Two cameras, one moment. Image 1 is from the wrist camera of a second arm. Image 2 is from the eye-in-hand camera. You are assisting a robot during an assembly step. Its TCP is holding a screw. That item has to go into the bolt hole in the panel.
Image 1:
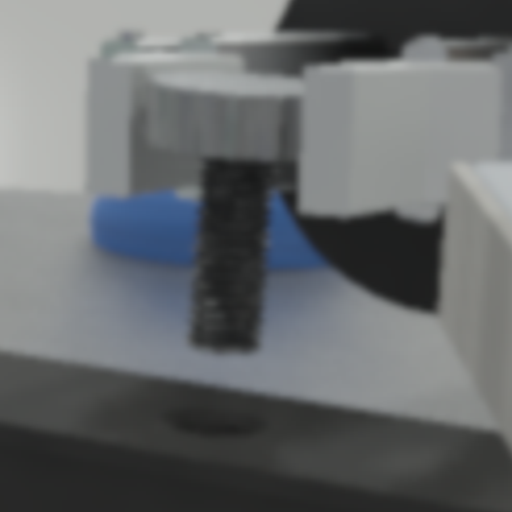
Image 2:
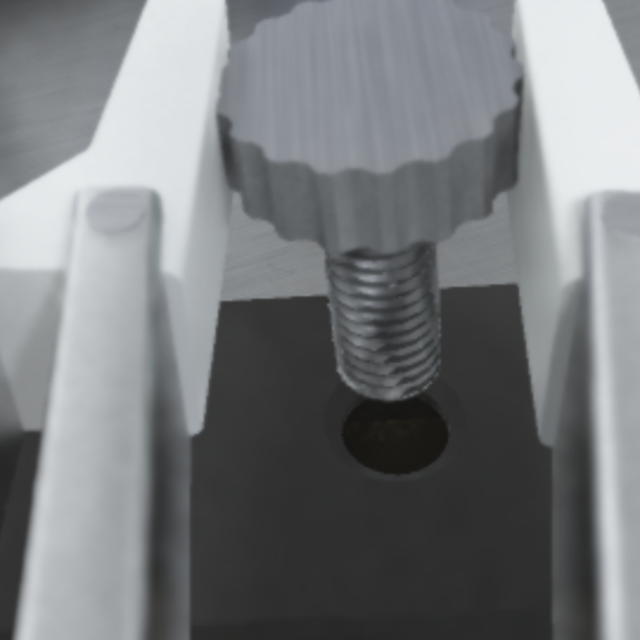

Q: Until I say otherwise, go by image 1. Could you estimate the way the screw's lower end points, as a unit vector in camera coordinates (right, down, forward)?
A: [-0.06, 0.98, 0.21]
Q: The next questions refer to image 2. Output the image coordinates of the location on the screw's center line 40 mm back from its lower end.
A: [365, 76]
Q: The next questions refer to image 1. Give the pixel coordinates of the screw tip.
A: [223, 346]
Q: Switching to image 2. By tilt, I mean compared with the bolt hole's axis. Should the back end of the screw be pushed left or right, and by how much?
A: Right, 2°
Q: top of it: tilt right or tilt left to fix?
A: right
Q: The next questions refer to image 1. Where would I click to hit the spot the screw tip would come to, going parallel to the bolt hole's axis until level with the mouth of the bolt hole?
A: [218, 421]
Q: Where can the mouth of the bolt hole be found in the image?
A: [213, 422]
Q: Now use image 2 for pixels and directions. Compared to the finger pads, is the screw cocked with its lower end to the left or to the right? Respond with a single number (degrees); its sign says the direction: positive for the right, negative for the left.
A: 4
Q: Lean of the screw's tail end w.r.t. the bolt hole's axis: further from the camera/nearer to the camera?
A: further
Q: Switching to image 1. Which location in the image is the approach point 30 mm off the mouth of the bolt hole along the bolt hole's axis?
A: [226, 229]
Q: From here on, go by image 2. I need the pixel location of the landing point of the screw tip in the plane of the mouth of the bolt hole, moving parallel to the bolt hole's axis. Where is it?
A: [391, 426]
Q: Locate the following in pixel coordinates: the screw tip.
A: [389, 362]
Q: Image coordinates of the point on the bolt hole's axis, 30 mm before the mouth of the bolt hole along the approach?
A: [387, 244]
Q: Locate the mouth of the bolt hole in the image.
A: [394, 419]
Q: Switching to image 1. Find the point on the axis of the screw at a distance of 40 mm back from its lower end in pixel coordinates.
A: [243, 86]
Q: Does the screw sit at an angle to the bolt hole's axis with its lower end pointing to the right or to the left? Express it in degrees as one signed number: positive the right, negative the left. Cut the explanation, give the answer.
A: -1
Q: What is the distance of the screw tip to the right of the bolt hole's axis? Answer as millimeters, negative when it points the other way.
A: 1
